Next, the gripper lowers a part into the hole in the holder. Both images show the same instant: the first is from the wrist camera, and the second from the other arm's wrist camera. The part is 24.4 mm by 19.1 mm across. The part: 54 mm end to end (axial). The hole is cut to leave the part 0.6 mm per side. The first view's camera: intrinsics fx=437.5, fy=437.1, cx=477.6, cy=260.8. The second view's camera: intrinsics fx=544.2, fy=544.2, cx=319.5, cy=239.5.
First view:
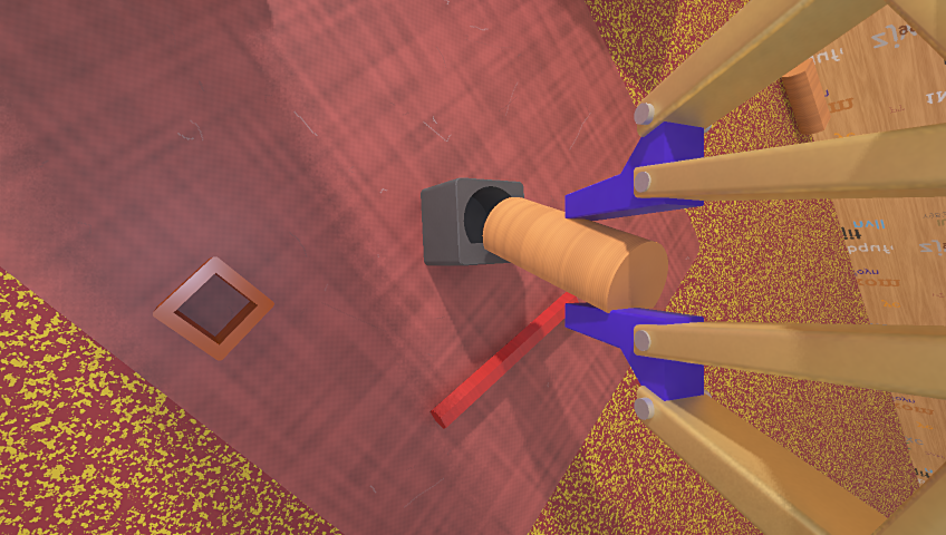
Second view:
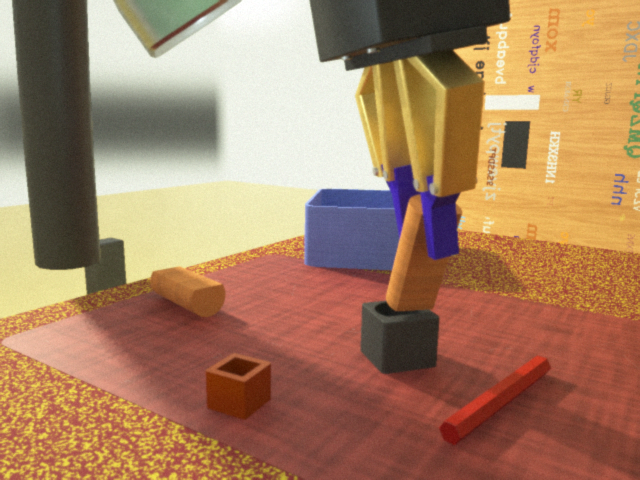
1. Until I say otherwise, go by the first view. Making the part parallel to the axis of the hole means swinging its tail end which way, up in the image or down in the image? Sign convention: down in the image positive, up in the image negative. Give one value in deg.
-19

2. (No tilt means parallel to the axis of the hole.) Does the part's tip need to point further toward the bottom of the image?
Yes

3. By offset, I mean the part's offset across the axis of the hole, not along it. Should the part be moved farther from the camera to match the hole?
No

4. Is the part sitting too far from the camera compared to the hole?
Yes

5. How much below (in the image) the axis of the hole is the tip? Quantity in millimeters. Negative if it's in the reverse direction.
4

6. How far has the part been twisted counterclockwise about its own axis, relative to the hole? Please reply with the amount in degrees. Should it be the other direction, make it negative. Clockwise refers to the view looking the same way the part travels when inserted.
-3

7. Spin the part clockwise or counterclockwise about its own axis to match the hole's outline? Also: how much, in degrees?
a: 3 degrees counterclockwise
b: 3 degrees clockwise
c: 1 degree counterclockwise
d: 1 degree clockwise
a
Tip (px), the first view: (510, 230)
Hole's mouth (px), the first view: (493, 221)
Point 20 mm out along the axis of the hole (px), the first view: (530, 216)
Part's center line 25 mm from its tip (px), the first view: (560, 251)
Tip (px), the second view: (409, 301)
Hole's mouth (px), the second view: (399, 309)
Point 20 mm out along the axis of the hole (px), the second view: (401, 272)
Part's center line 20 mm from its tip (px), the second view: (418, 268)
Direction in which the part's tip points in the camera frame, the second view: [-0.13, 0.85, 0.51]
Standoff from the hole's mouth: 5 mm
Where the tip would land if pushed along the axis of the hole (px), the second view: (409, 311)
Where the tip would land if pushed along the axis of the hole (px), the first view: (501, 231)

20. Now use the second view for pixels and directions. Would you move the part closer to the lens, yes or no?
No

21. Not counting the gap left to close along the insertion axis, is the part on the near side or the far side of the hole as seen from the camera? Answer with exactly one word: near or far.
near
